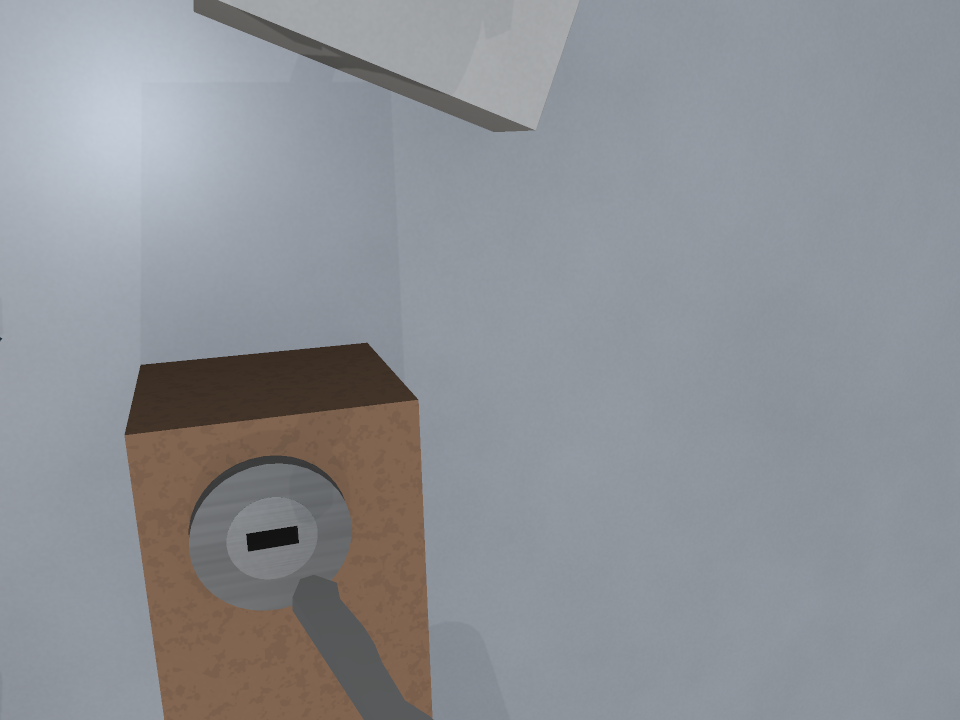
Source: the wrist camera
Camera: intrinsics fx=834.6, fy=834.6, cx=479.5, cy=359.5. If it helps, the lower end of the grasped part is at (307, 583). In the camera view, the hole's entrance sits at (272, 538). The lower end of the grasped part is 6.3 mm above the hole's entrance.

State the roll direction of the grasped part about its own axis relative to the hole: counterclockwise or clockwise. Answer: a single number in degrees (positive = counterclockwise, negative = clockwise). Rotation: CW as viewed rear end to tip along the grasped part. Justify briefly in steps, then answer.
Across its tip, its midline runs from (300, 585) to (313, 581)
Matched to the hole, that would run from (300, 586) to (313, 581)
So it's rolled about 2° clockwise
Final answer: -2
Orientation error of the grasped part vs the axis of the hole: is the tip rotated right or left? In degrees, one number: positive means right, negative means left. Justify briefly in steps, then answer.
Tip at (307, 583)
20 mm back along its center line: (373, 678)
If it were straight, that would be at (329, 666)
The difference has a component of 41.7 px right
At about 8.73 px/mm, that's 41.7 / 8.73 = 4.8 mm
Its rear end leans asin(4.8 / 20) = 14° that way, so its tip points left
Final answer: -14
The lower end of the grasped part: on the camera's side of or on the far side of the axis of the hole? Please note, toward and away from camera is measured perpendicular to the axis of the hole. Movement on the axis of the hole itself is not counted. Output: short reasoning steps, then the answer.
Tip at (307, 583), hole at (272, 538)
Gap along the axis ≈ 6.3 mm
Pushed straight in, it lands at (301, 562)
Its miss has a component of 31.3 px away from the camera
Scale that way ≈ 6.3 px/mm
Offset = 31.3 / 6.3 = 5.0 mm
Final answer: far side
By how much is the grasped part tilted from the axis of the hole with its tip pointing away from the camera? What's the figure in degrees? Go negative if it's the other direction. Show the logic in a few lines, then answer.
Tip at (307, 583)
20 mm back along its center line: (373, 678)
If it were straight, that would be at (329, 666)
The difference has a component of 30.7 px away from the camera
At about 7.26 px/mm, that's 30.7 / 7.26 = 4.2 mm
Its rear end leans asin(4.2 / 20) = 12° that way, so its tip points towards the camera
Final answer: -12
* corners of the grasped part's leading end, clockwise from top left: (300, 579), (313, 574), (313, 588), (300, 592)
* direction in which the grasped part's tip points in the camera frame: [-0.56, -0.37, 0.74]
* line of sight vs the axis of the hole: 26°
